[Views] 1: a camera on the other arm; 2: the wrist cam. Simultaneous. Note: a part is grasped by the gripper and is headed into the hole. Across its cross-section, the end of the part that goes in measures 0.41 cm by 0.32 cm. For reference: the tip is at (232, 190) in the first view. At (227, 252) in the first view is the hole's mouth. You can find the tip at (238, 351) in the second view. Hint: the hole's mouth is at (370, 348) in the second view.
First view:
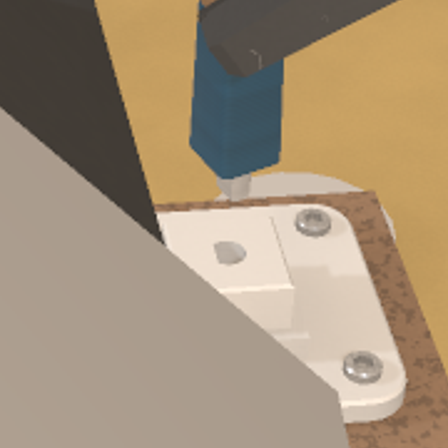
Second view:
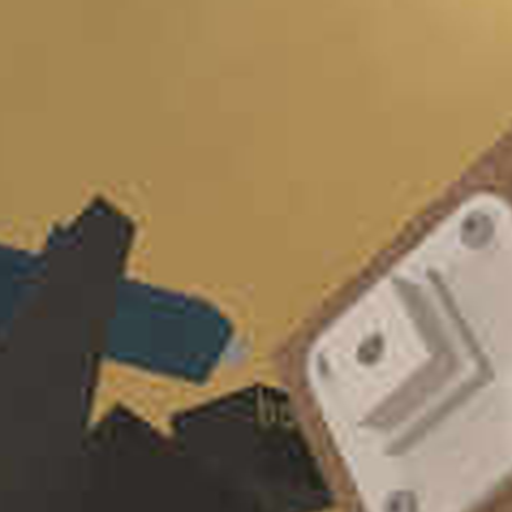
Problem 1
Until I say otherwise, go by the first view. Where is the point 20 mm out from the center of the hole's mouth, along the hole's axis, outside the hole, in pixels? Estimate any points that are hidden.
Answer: (236, 122)
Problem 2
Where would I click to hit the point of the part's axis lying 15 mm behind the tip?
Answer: (237, 86)
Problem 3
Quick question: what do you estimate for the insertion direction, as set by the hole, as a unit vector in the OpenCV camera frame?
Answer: [-0.01, 0.81, 0.59]
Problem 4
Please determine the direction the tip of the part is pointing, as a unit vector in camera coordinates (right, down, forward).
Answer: [0.01, 0.79, 0.61]
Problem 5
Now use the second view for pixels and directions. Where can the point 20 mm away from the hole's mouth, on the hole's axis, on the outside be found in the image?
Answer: (263, 313)
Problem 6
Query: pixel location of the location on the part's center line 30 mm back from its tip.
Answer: (34, 295)
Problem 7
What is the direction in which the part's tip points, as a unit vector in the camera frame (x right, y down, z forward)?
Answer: [0.62, 0.22, 0.75]
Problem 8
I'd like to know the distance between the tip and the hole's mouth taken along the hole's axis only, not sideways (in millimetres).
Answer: 16.0 mm
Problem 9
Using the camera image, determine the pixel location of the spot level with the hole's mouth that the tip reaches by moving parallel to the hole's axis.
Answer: (323, 376)
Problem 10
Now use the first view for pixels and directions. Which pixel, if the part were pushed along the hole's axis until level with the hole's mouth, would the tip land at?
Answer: (225, 295)
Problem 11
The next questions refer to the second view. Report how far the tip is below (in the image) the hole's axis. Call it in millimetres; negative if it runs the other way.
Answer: 5.3
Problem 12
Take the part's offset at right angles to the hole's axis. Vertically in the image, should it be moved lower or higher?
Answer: Higher
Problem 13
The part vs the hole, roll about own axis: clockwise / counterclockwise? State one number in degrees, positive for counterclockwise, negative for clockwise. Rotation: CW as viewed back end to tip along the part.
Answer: 20.5
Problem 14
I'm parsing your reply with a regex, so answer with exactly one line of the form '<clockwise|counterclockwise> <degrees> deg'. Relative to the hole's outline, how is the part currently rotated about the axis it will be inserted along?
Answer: counterclockwise 20.5 deg
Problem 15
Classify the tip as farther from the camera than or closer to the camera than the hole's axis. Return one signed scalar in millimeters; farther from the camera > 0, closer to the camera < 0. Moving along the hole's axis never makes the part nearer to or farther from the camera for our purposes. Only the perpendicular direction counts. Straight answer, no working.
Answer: 6.4
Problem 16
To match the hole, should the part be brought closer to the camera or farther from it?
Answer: Closer
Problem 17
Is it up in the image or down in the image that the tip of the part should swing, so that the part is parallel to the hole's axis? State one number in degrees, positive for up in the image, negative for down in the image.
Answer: -0.5
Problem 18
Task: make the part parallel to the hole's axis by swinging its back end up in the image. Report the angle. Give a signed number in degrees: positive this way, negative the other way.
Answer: 0.5
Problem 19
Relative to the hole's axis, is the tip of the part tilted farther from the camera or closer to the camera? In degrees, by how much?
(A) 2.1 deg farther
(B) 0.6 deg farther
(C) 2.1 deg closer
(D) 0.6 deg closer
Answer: C
